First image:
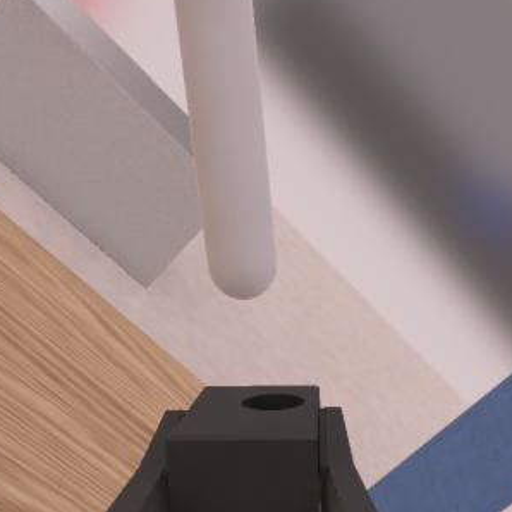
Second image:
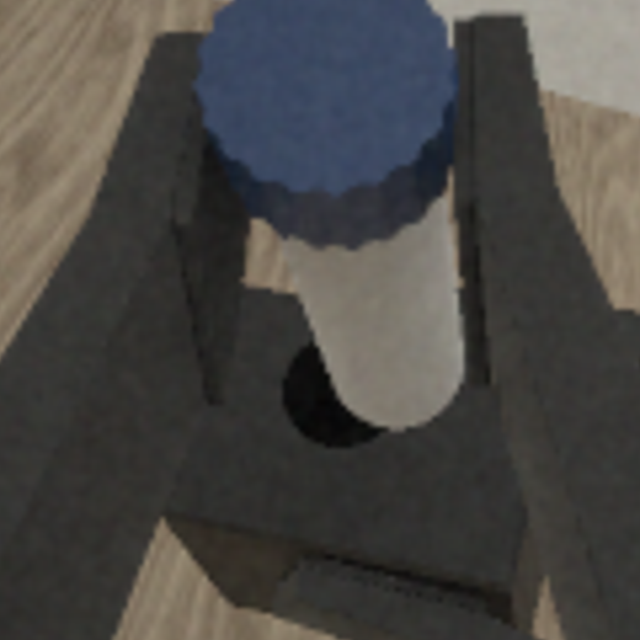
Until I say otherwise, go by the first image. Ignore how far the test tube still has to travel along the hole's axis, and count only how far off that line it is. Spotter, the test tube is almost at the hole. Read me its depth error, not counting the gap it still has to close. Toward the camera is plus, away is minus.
+10.8 mm
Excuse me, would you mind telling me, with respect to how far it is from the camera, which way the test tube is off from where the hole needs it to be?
Too near the camera
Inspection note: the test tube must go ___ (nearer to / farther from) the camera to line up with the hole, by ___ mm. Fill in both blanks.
Farther from, 10.8 mm
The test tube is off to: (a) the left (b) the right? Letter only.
a
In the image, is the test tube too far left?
Yes
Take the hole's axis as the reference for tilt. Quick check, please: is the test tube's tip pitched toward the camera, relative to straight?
No
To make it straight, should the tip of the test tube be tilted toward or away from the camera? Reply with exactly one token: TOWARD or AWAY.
TOWARD
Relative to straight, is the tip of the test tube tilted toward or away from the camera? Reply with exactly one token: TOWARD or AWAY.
AWAY
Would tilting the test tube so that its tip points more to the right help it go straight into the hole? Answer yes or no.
no
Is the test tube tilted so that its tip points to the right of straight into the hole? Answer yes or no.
yes
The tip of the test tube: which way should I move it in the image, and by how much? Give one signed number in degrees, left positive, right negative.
4°
